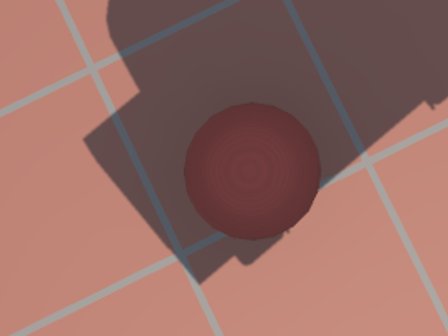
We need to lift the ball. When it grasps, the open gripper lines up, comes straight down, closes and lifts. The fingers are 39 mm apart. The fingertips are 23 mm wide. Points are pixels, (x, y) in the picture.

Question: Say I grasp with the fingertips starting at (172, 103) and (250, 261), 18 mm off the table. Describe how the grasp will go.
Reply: It's held firmly, and lifts cleanly.
